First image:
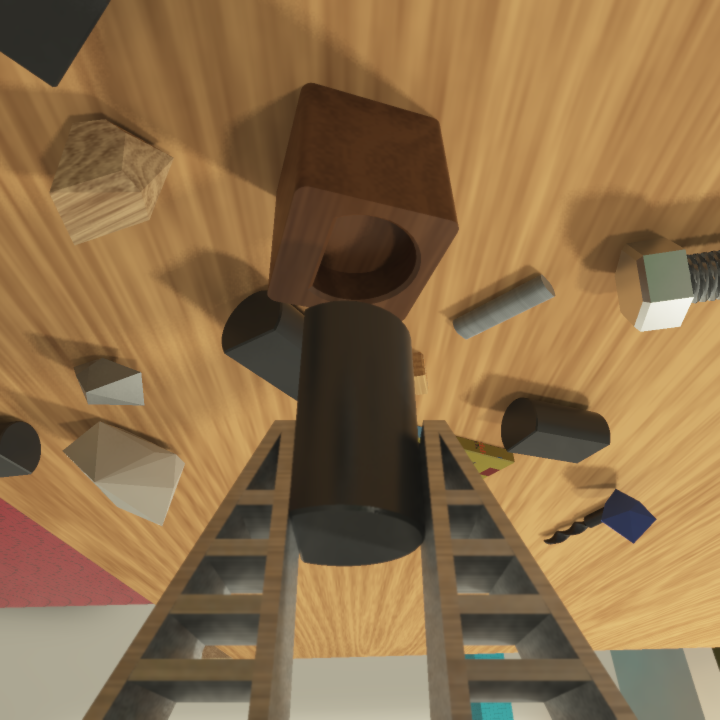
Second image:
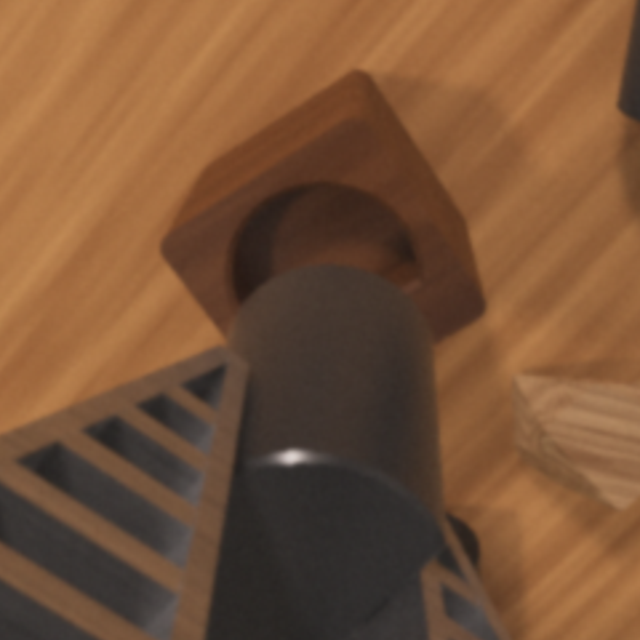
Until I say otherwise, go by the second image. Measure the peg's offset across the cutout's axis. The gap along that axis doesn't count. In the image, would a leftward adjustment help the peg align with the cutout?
Yes
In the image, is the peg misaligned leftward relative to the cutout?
No
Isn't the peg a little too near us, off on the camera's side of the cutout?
No
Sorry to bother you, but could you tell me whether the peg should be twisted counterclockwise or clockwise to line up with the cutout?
Clockwise
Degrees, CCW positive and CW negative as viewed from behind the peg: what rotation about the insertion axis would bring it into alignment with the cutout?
-18°
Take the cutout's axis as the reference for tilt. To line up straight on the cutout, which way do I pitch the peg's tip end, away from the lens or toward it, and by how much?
Away from the lens, 3°
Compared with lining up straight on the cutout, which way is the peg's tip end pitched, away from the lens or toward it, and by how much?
Toward the lens, 3°
